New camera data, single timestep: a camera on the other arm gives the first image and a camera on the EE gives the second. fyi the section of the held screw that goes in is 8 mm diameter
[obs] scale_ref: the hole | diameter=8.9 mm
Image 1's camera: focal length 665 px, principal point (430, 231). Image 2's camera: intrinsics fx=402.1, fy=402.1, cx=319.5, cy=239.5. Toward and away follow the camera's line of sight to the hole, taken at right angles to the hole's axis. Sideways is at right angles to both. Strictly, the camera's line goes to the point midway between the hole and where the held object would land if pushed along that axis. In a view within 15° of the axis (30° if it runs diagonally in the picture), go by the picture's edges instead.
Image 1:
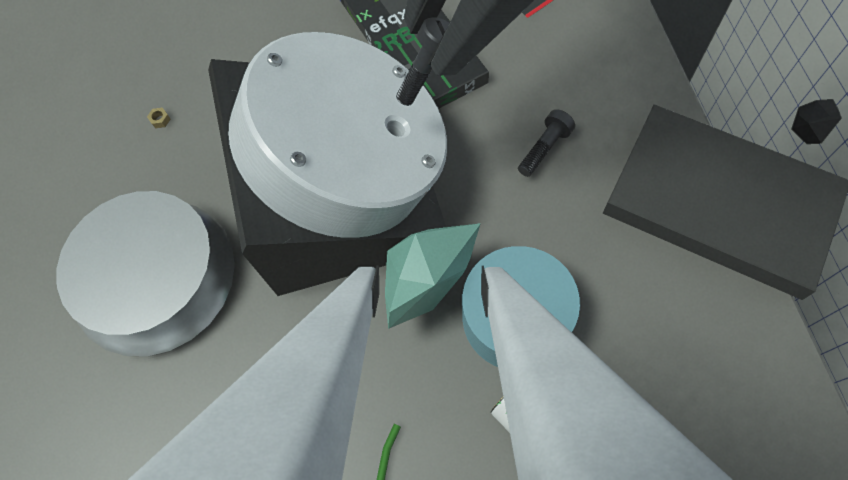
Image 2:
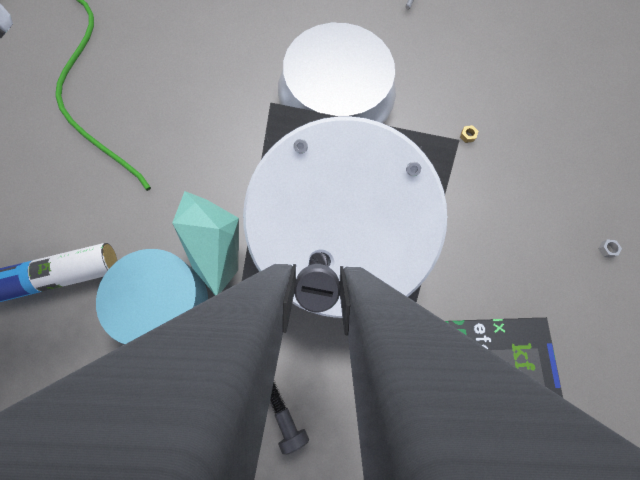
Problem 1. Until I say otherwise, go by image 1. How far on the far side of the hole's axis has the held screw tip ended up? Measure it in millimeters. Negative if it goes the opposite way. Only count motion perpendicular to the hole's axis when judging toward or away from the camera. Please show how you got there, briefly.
Image 1: leading end at (404, 99), hole at (397, 126)
Image 2: leading end at (318, 261), hole at (321, 262)
Let g be the gap along the axis, d the offset away from image 1's camera, and s the offset to the right in image 1
s ≈ -3.8 mm
In image 1 it looks 10.8 mm out along the axis: 0.71 g + 0.7 d + 0.01 s = 10.8
In image 2 it looks -1.2 mm across the axis (right is positive): 0.81 d - 0.58 s = -1.2
Solving: g = 19.4 mm, d = -4.2 mm
Answer: -4.2
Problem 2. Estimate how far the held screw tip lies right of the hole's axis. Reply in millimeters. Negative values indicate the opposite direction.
-3.8
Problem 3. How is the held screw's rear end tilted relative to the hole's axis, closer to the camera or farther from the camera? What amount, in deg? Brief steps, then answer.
Leading end at (404, 99)
30 mm back along its center line: (434, 45)
If it were straight, that would be at (436, 49)
The difference has a component of 2.5 px farther from the camera
At about 1.63 px/mm, that's 2.5 / 1.63 = 1.5 mm
Its rear end leans asin(1.5 / 30) = 3° that way, so its leading end points closer to the camera
Answer: Farther, 3°
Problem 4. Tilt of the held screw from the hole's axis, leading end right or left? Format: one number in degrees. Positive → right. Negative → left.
3
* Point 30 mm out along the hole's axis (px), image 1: (426, 82)
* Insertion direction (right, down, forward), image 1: [-0.43, 0.48, 0.76]
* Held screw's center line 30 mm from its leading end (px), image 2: (317, 284)
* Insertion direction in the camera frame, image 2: [0.08, -0.20, 0.98]
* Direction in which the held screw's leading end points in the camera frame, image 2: [0.01, -0.21, 0.98]
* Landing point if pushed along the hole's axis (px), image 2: (321, 250)
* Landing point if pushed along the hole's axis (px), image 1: (386, 127)
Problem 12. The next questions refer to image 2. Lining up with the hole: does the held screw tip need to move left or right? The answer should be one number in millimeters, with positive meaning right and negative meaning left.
-0.4
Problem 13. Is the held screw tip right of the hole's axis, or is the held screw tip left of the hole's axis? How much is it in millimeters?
Right, 0.4 mm
